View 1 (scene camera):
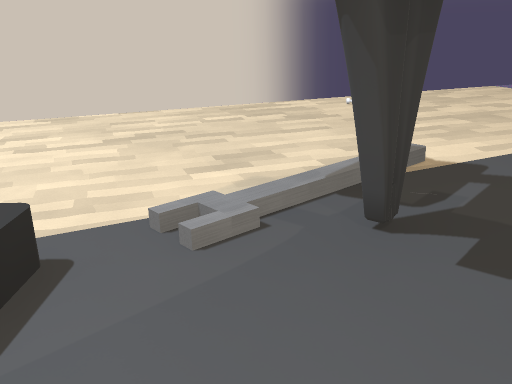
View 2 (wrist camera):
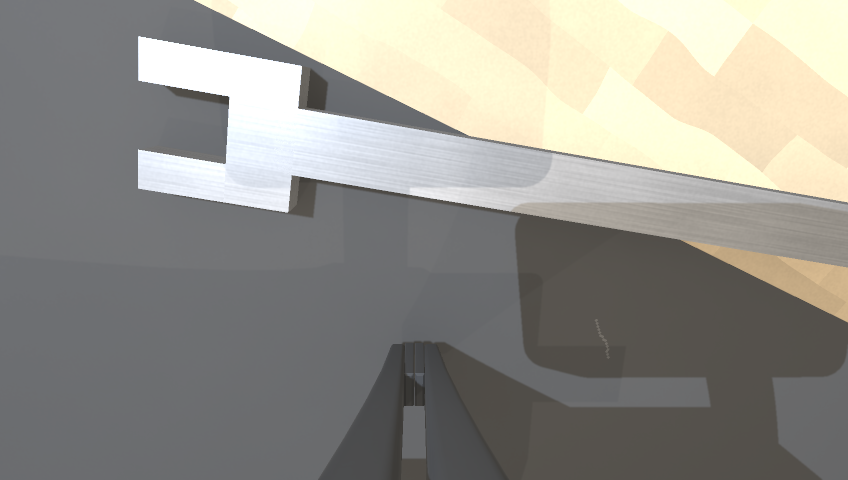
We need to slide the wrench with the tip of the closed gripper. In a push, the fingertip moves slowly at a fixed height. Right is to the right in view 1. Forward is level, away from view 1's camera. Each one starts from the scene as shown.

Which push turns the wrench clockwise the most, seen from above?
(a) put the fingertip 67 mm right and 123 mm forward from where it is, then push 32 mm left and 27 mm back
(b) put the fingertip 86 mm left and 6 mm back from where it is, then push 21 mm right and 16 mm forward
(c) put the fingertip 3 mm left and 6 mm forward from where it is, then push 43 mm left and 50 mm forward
(c)
